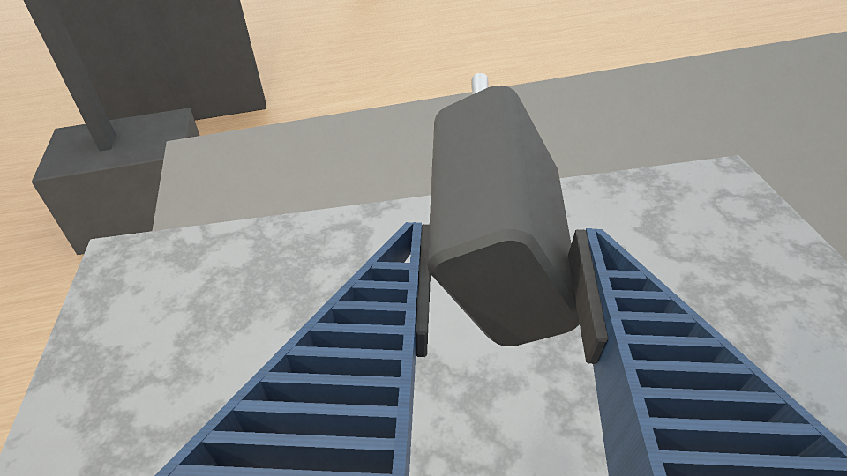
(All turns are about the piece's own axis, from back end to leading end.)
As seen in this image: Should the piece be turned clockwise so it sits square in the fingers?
Yes
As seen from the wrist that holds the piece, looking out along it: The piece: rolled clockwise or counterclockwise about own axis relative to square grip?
Counterclockwise
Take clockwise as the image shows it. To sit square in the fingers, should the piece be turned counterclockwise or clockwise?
Clockwise
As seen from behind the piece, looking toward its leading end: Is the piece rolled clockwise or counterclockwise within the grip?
Counterclockwise
